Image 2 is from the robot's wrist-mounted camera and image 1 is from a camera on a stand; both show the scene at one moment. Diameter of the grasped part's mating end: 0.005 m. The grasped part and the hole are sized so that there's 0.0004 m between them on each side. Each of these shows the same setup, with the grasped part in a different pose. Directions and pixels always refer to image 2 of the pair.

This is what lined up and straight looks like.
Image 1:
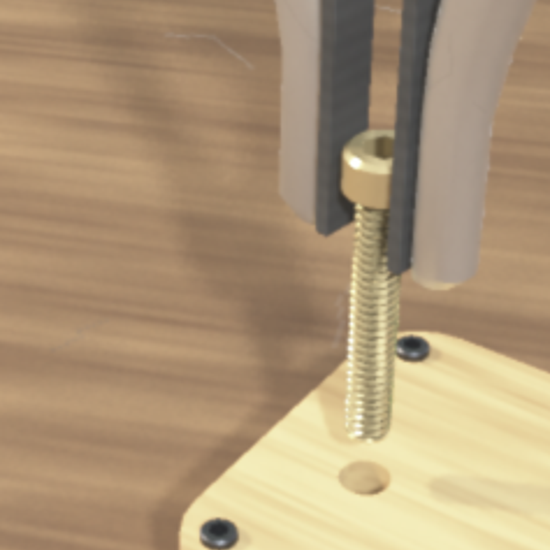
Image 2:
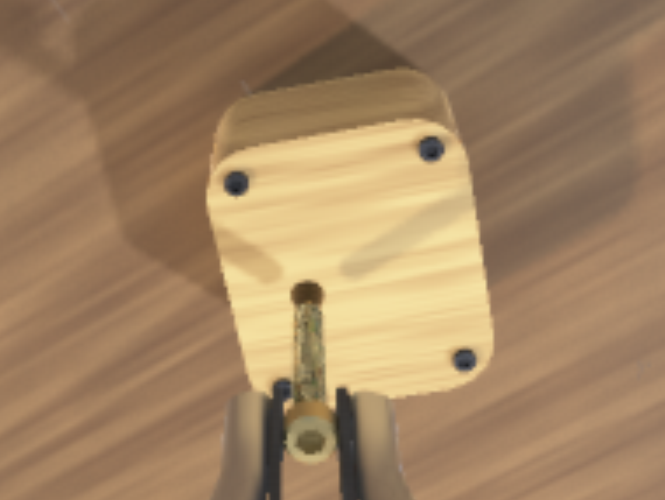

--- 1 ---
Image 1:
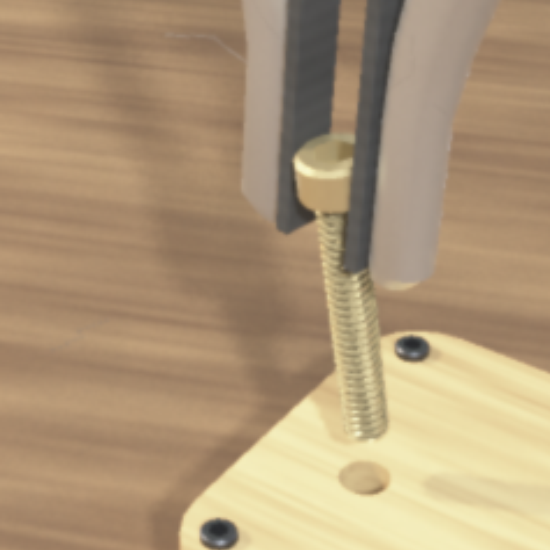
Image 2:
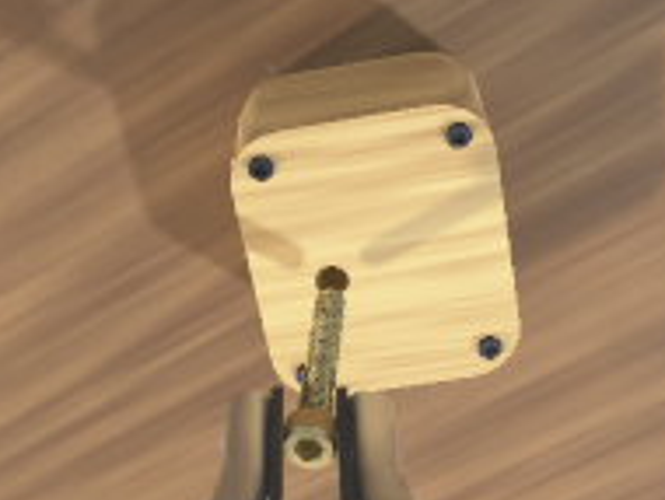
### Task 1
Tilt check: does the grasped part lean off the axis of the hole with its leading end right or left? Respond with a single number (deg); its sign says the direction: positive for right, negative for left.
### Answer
5
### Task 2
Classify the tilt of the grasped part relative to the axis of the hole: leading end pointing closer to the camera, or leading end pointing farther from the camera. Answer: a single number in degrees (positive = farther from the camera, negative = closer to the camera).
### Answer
-6
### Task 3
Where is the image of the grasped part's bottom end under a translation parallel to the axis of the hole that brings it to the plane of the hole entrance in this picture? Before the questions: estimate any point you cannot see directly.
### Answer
(330, 280)
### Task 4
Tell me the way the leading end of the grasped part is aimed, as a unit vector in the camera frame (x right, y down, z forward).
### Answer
[0.11, -0.52, 0.85]

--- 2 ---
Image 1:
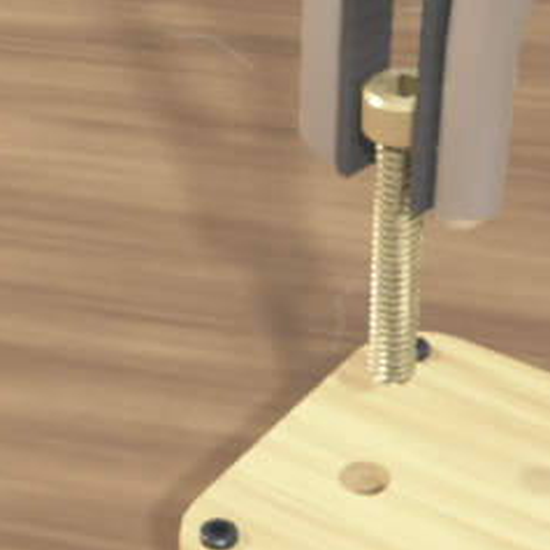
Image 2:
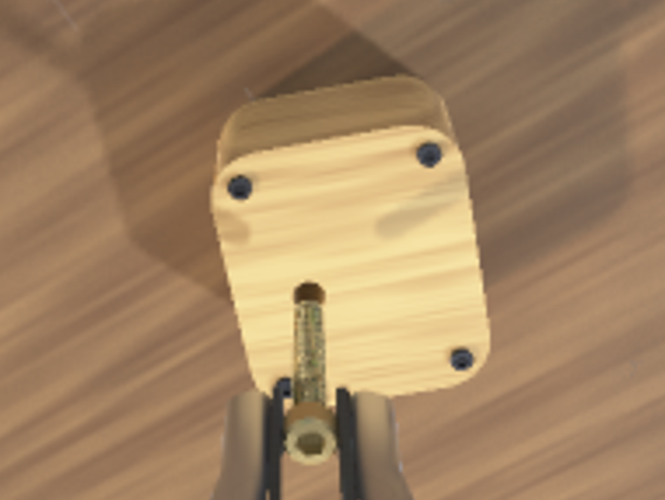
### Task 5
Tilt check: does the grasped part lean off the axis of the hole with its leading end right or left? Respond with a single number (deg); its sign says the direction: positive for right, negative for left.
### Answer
0
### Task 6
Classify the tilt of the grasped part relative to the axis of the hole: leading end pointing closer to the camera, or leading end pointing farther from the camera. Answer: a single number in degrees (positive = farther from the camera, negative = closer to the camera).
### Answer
-1
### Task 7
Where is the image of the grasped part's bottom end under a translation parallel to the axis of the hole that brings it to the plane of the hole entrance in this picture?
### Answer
(307, 277)
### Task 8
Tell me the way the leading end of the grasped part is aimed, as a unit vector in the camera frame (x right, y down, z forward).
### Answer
[0.00, -0.43, 0.90]

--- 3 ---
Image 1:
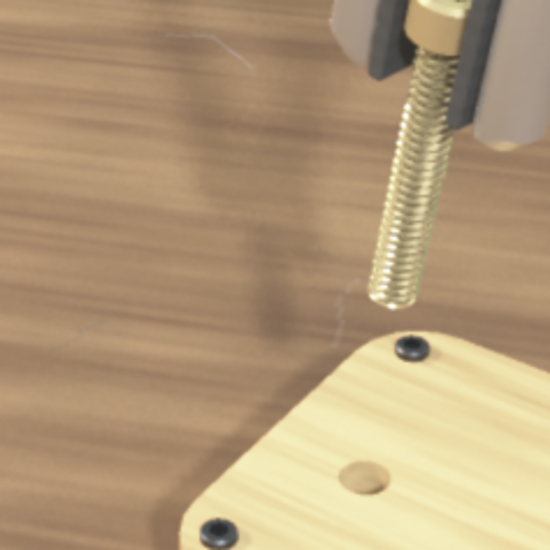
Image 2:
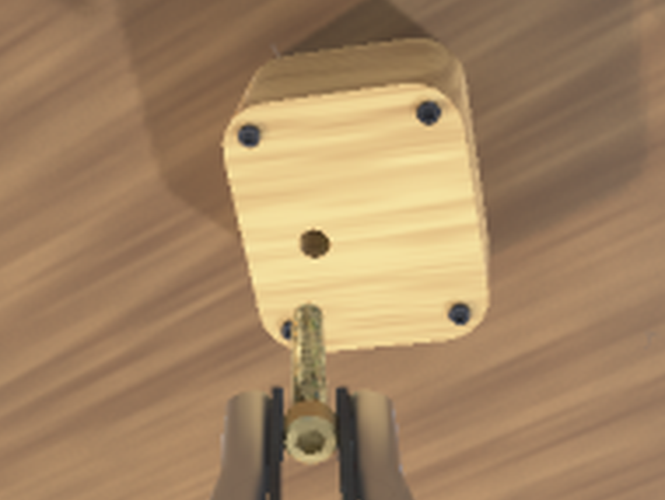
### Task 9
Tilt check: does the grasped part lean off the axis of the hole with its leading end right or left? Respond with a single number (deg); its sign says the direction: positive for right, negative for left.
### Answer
-7
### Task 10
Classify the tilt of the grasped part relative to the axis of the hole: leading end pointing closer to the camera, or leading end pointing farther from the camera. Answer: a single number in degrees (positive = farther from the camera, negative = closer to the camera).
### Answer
3
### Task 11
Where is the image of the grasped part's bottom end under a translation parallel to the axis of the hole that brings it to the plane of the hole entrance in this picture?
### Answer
(325, 244)
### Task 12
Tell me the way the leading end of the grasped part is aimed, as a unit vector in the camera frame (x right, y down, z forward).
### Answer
[0.00, -0.41, 0.91]

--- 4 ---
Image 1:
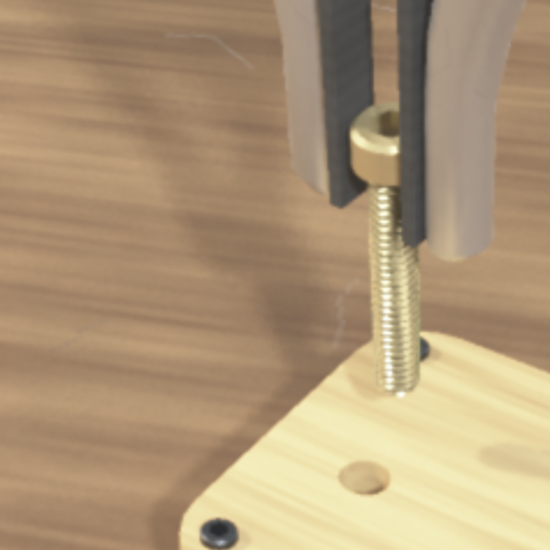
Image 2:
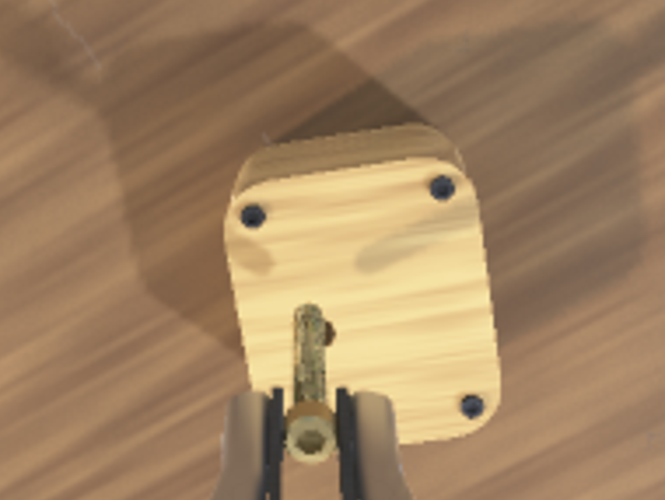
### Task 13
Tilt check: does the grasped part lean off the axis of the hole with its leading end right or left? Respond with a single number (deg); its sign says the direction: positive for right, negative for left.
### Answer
-2
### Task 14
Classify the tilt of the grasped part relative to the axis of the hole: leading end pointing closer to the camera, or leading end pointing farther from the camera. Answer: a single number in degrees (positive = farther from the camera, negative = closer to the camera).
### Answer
-8
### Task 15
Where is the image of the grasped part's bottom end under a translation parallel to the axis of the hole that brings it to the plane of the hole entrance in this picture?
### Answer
(308, 297)
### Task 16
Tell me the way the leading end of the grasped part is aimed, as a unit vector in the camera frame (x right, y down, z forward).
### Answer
[0.00, -0.41, 0.91]
